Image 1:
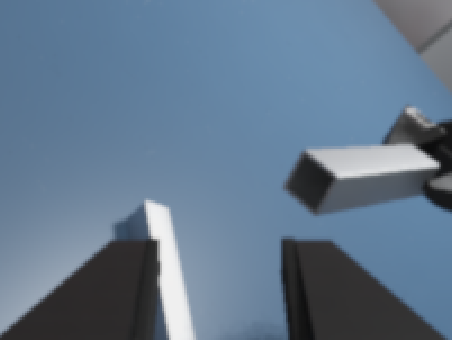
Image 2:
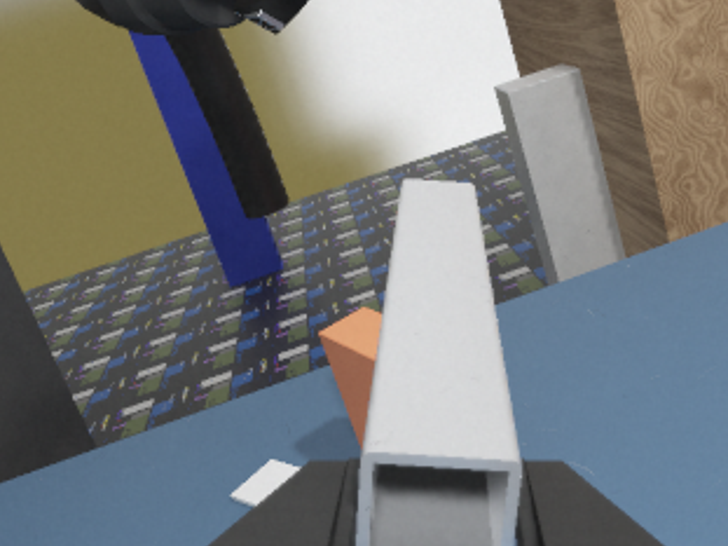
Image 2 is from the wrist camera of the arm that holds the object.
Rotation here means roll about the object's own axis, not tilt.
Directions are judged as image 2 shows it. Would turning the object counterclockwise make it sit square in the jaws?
yes
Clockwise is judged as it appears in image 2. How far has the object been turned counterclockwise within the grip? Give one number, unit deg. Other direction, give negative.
-4
